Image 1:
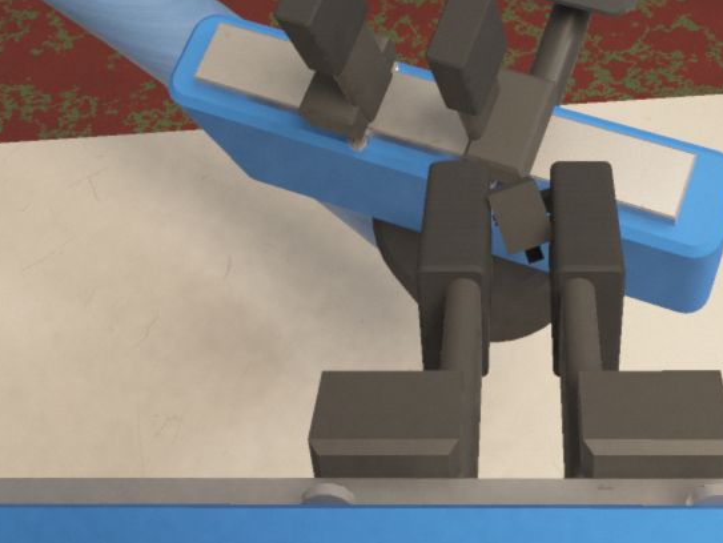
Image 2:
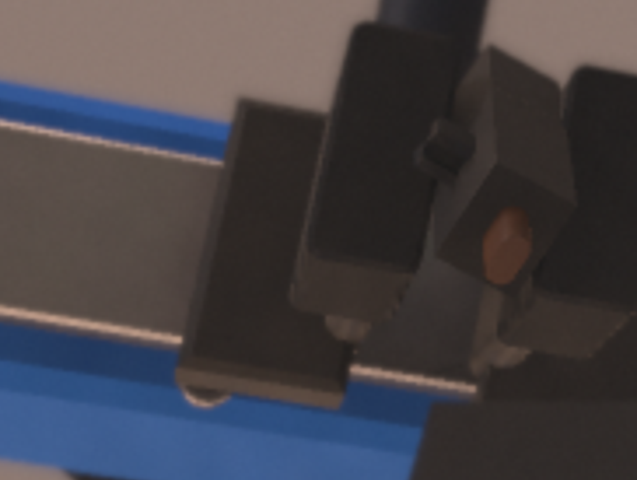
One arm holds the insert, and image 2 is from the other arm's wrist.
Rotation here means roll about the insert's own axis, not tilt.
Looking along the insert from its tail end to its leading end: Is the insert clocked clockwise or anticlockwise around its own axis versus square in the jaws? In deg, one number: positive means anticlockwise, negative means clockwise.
19
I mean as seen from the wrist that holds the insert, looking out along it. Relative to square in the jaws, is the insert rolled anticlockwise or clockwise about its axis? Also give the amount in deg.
Anticlockwise, 19°
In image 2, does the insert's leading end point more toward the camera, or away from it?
Toward
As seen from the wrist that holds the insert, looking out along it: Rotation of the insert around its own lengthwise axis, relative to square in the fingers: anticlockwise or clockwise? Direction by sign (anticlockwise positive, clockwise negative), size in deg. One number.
19
